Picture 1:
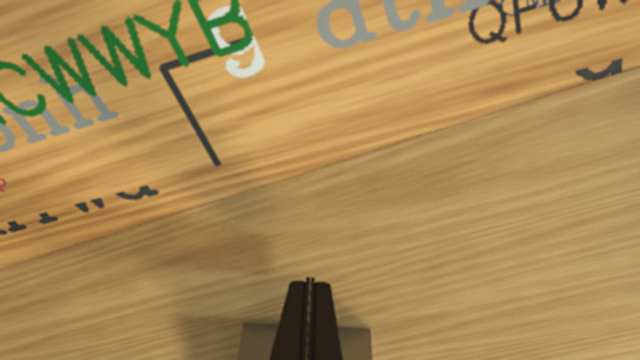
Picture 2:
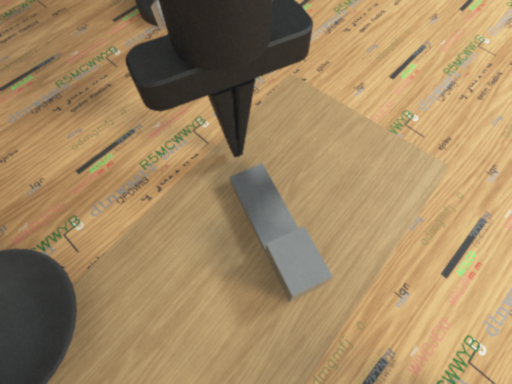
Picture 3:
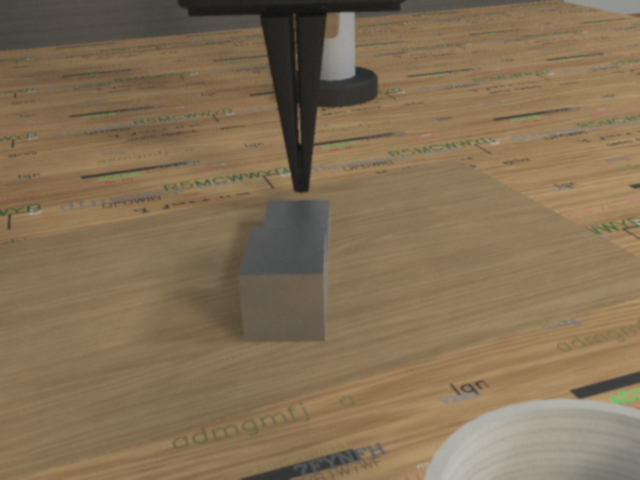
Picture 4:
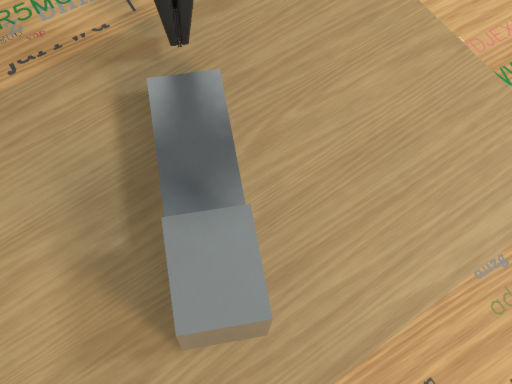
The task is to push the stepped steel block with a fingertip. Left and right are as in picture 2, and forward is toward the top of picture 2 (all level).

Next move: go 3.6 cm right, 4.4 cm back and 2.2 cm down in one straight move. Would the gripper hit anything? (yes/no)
yes
